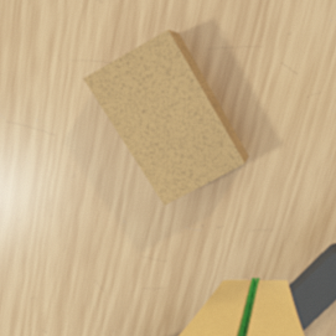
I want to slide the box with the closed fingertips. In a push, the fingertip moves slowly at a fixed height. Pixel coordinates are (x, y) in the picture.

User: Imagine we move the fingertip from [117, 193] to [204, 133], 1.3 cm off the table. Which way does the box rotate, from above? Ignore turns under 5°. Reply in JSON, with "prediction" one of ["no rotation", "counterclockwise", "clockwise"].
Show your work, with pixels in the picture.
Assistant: In the picture, it goes mostly right.
The center of mass is at [171, 120].
The push's line passes below the center of mass.
Pushing right, below the center of mass, turns it counterclockwise.
Answer: {"prediction": "counterclockwise"}
